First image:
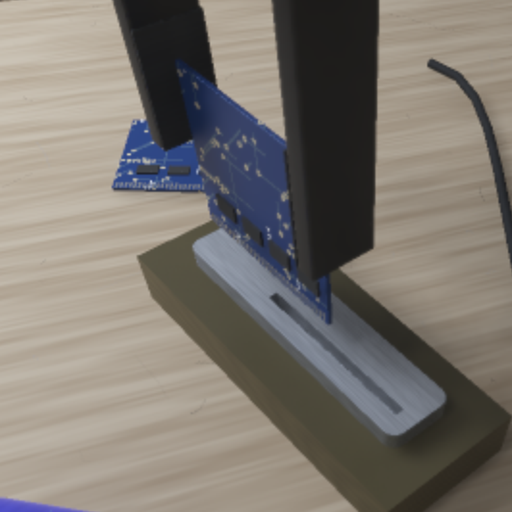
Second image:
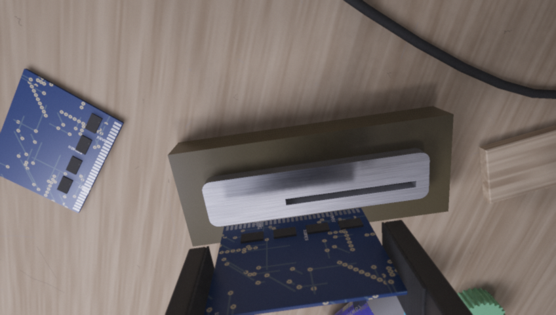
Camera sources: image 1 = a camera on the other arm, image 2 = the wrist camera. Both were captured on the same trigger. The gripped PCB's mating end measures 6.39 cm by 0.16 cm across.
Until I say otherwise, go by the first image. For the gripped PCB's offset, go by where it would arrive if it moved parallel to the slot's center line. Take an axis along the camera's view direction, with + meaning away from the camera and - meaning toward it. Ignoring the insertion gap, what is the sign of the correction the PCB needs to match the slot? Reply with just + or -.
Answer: -

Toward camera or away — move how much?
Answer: 24.9 mm toward the camera.

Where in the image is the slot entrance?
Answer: (332, 350)

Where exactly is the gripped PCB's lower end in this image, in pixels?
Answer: (268, 268)

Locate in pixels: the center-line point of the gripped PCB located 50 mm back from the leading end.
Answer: (246, 120)

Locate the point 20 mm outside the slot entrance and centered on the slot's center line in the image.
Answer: (330, 306)

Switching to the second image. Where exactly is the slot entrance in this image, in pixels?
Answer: (350, 193)

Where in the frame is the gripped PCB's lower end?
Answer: (292, 218)

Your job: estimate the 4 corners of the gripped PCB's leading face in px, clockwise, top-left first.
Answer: (226, 225), (358, 207), (358, 210), (227, 228)

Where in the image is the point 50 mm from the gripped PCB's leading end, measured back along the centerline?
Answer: (304, 300)

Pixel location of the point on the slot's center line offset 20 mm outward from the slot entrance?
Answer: (361, 213)

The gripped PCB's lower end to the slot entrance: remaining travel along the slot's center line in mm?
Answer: 14.0 mm

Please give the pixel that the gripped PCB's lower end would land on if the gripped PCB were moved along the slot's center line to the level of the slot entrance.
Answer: (290, 203)

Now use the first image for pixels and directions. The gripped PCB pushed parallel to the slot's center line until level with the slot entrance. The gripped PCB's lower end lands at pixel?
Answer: (273, 300)
